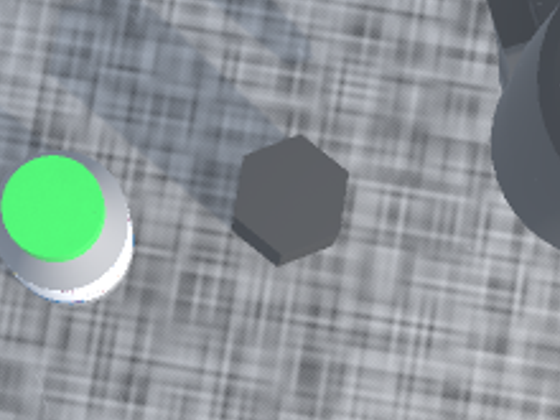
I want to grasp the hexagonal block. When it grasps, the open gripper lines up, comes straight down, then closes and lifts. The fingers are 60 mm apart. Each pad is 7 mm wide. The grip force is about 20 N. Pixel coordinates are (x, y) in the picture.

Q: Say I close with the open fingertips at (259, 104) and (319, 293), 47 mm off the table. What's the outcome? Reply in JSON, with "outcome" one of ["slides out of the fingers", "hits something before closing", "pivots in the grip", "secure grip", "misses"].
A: {"outcome": "misses"}
